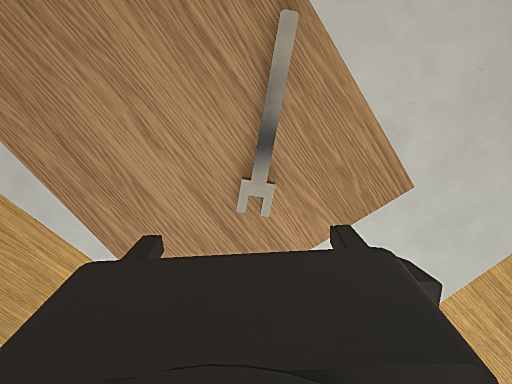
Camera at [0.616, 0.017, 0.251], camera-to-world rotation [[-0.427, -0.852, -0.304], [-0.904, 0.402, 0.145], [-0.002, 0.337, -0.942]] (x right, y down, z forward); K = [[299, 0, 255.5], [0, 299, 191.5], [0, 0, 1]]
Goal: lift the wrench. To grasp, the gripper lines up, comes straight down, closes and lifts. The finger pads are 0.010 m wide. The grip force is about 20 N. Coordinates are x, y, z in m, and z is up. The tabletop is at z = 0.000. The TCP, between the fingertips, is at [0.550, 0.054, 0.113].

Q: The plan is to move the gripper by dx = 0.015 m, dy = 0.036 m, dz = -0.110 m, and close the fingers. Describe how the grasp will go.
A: A finger hits the wrench on the way in.
